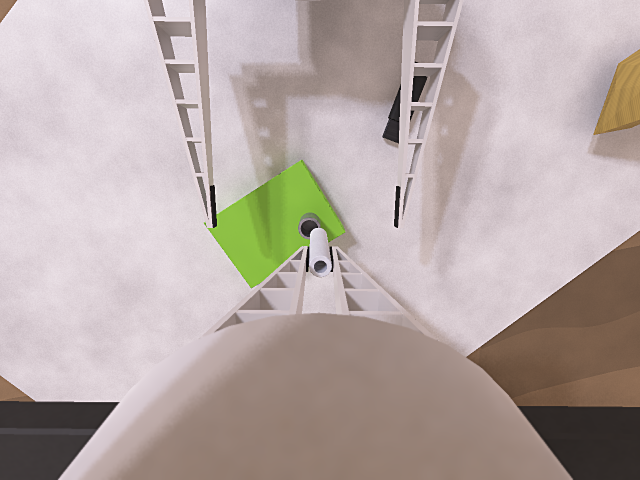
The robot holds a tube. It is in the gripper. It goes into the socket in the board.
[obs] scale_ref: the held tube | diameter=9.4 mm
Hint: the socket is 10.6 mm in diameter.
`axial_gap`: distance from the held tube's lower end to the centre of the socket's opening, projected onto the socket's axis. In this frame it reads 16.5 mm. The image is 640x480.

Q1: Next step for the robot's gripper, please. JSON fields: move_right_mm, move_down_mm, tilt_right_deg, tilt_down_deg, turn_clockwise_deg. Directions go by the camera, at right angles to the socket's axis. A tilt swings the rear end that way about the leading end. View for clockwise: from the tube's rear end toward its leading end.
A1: {"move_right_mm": -5.5, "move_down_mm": -0.3, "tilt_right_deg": -1, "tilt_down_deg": 0, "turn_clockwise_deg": 0}
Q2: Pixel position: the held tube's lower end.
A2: (318, 235)
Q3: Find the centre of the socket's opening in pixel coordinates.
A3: (309, 228)
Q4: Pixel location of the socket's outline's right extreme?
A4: (318, 228)
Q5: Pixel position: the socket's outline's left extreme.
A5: (300, 228)
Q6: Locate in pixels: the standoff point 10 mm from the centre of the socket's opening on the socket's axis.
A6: (308, 232)
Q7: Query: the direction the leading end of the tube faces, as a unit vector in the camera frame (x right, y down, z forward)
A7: [-0.02, -0.26, 0.97]
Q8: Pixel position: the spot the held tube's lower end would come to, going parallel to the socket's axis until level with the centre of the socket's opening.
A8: (318, 229)
